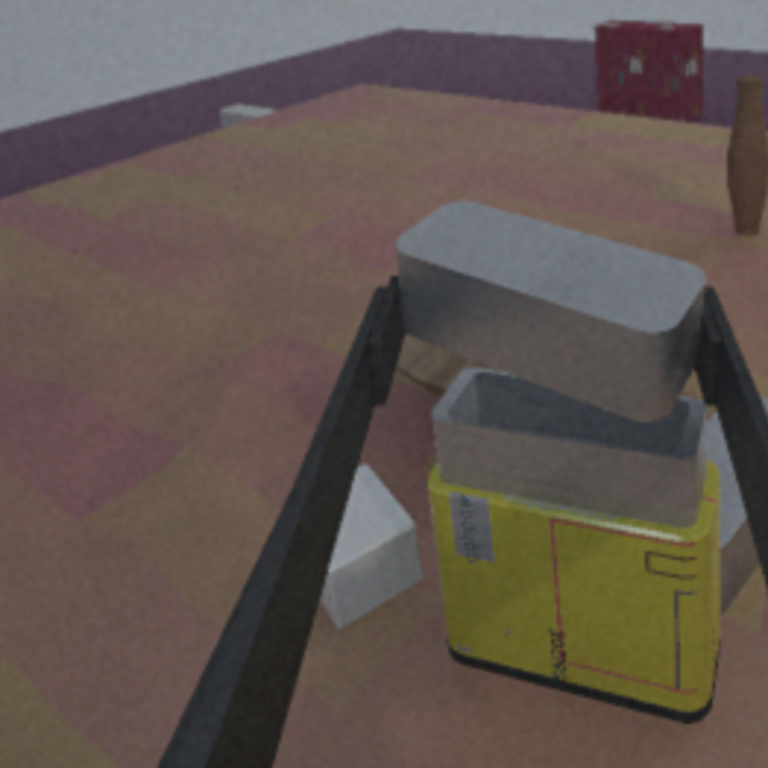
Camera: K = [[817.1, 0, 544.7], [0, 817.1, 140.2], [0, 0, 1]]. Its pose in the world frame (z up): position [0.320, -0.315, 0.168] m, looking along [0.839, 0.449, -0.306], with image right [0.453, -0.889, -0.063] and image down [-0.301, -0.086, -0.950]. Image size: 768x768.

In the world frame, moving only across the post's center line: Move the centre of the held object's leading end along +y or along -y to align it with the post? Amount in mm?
-y, 6.4 mm

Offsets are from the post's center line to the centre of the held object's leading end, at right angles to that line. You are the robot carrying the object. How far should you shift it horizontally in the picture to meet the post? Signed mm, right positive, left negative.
+3.8 mm

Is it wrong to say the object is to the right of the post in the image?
Yes

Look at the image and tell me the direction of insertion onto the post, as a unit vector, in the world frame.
[0.00, 0.00, -1.00]

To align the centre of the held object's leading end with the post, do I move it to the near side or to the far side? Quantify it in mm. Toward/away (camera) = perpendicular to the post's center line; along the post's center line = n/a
near side, 6.3 mm

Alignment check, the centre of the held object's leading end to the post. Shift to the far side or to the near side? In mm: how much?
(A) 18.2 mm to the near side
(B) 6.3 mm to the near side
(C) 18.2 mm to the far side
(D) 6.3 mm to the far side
B

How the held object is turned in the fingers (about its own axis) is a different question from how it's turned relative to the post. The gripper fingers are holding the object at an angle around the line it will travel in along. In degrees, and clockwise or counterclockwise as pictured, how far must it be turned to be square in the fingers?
28 degrees, counterclockwise

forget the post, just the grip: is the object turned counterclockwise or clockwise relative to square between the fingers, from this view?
clockwise

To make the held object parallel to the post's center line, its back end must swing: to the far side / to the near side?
far side

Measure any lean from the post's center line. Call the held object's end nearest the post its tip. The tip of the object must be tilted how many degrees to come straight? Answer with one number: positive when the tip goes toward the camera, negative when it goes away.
+6°

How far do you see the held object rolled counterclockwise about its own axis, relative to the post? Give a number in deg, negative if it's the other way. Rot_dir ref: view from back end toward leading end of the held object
-10

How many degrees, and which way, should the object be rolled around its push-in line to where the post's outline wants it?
10° counterclockwise.

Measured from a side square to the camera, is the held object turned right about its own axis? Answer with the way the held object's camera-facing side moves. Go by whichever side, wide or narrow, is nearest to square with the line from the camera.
no

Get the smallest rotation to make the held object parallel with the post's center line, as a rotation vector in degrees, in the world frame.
[-7, 3, 0]
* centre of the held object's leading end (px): (544, 341)
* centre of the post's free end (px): (567, 409)
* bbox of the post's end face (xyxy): [427, 366, 708, 462]
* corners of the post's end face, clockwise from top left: (464, 366), (708, 399), (694, 462), (427, 418)
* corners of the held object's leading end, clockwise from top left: (390, 329), (457, 272), (703, 353), (659, 431)
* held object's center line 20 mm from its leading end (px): (545, 259)
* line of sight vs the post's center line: 54°
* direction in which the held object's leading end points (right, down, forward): [-0.01, 0.91, 0.41]
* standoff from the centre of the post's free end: 12.3 mm
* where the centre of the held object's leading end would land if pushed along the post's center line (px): (548, 392)
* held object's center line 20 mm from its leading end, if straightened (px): (538, 254)
